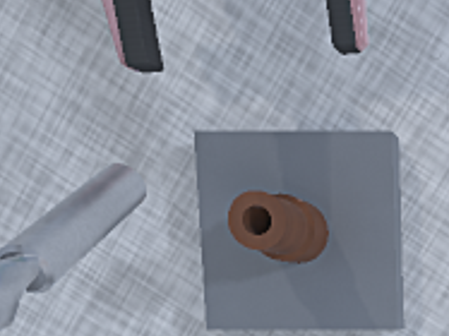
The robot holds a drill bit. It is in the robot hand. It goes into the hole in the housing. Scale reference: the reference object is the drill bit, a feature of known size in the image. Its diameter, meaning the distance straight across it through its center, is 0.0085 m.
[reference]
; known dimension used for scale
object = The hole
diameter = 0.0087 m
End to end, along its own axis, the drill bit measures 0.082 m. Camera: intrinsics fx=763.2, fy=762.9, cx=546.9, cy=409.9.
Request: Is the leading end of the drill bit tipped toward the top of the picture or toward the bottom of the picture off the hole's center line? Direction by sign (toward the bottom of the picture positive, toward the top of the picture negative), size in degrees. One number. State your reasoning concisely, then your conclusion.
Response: Leading end at (125, 183)
30 mm back along its center line: (44, 252)
If it were straight, that would be at (19, 153)
The difference has a component of 90.6 px toward the bottom of the picture
At about 6.31 px/mm, that's 90.6 / 6.31 = 14.4 mm
Its back end leans asin(14.4 / 30) = 29° that way, so its leading end points toward the top of the picture
Answer: -29

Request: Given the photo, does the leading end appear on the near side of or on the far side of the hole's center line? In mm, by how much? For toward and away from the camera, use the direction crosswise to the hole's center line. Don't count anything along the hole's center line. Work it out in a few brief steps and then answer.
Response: Leading end at (125, 183), hole at (256, 220)
Gap along the axis ≈ 78.4 mm
Pushed straight in, it lands at (270, 225)
Its miss has a component of 14.6 px to the near side
Scale that way ≈ 3.43 px/mm
Offset = 14.6 / 3.43 = 4.3 mm
Answer: Near side, 4.3 mm
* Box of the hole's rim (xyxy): [242, 205, 271, 235]
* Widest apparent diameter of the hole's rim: 31 px
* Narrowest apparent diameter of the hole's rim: 29 px
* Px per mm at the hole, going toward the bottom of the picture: 3.4
